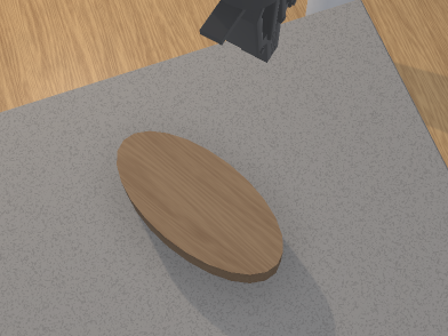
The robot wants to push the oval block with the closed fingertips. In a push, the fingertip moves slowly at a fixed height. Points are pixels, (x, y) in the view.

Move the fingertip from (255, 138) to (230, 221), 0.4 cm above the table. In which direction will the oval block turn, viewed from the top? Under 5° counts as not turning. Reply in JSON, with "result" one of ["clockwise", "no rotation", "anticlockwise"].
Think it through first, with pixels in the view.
In the view, it goes mostly down.
The center of mass is at (198, 205). Projected to the push's height, it's at (199, 210).
The push's line passes right of the center of mass.
Pushing down, right of the center of mass, turns it clockwise.
Answer: {"result": "clockwise"}
